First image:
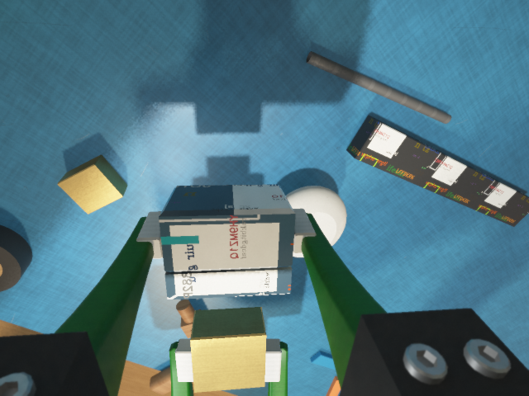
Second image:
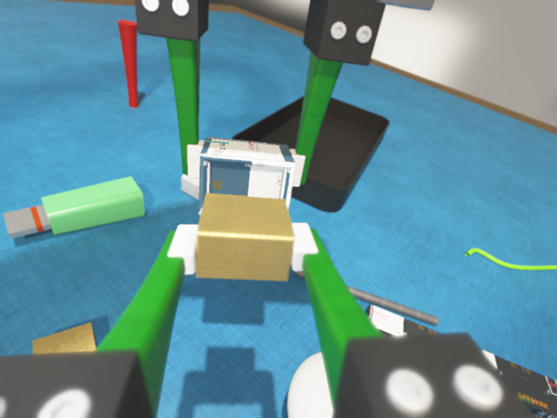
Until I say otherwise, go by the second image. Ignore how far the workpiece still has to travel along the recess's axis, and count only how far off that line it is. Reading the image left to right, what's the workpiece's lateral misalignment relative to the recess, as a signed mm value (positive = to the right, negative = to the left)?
-0.8 mm

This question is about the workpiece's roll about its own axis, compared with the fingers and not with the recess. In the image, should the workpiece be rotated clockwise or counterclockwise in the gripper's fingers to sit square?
counterclockwise

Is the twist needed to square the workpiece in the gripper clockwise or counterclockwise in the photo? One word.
counterclockwise

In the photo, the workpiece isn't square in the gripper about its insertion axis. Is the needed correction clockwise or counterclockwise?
Counterclockwise
